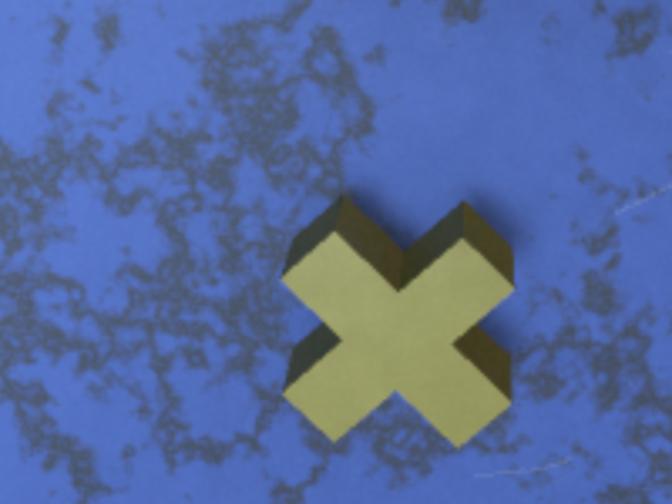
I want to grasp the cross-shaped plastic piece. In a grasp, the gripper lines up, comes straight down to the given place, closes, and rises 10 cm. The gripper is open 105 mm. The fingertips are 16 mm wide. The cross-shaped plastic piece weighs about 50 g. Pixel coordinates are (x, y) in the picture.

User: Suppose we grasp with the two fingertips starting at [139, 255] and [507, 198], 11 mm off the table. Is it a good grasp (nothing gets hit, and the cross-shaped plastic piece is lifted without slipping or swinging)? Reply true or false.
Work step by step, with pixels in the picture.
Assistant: Way in: clear.
The fingers overlap it by 12 mm from their tips.
They only catch its edge, so the first finger pushes it aside.
Answer: false
